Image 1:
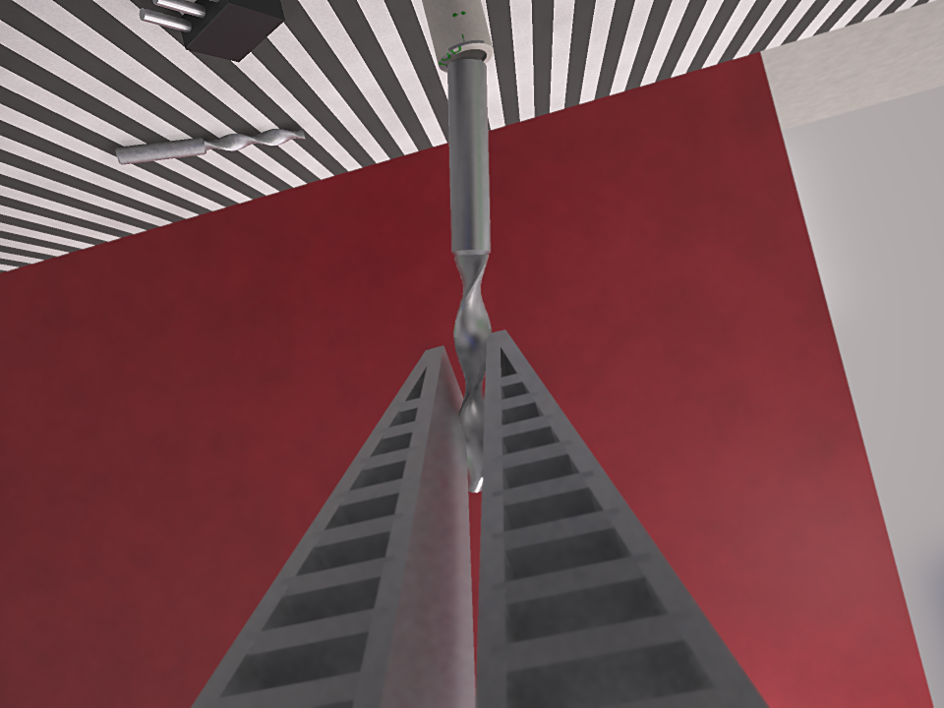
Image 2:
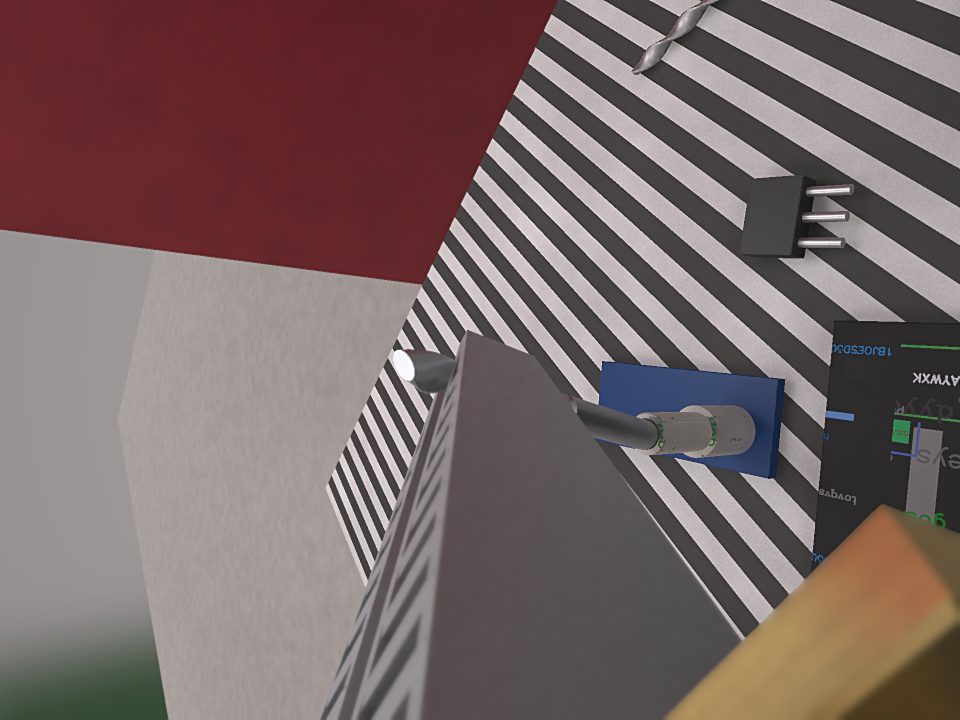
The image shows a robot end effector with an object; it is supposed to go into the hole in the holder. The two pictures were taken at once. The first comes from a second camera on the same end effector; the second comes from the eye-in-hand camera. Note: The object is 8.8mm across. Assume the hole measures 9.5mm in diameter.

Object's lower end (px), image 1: (466, 63)
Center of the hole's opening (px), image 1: (466, 60)
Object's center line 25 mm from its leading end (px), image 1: (469, 176)
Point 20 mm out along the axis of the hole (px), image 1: (488, 146)
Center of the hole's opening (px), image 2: (646, 433)
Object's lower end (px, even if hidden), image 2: (645, 435)
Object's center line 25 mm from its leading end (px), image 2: (599, 422)
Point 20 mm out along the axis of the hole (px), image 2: (601, 436)
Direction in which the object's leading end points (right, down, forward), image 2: [0.68, 0.22, 0.70]
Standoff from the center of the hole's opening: 0.9 mm
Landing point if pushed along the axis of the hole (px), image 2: (647, 435)
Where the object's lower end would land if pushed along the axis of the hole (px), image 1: (465, 59)
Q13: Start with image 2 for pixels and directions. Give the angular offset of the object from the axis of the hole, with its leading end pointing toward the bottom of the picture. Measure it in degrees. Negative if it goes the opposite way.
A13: 10
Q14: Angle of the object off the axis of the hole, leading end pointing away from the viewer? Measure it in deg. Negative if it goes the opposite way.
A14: 9
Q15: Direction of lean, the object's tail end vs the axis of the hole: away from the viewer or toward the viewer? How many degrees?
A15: 9° toward
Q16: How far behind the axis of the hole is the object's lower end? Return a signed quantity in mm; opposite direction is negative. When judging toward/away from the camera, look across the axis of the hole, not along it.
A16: -0.6
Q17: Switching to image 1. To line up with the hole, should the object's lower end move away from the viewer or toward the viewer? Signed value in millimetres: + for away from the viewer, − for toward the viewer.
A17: 0.7
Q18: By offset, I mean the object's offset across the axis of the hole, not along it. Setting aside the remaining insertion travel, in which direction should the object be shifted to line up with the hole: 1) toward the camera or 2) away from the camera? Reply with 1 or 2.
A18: 2
